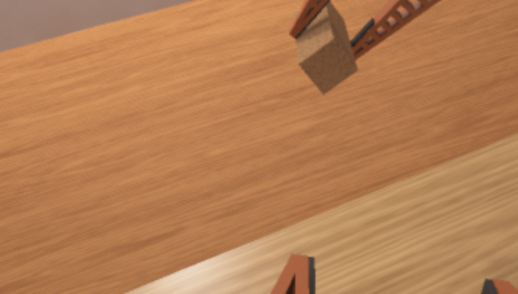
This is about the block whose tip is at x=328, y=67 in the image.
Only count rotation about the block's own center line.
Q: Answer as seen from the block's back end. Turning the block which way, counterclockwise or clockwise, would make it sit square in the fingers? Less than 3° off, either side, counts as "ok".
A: Clockwise

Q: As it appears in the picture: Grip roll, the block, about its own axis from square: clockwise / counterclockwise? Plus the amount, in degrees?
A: Clockwise, 13°

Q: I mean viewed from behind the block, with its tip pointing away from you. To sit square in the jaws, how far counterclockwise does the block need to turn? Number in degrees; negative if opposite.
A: -13

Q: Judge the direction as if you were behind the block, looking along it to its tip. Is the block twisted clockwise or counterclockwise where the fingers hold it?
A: Counterclockwise
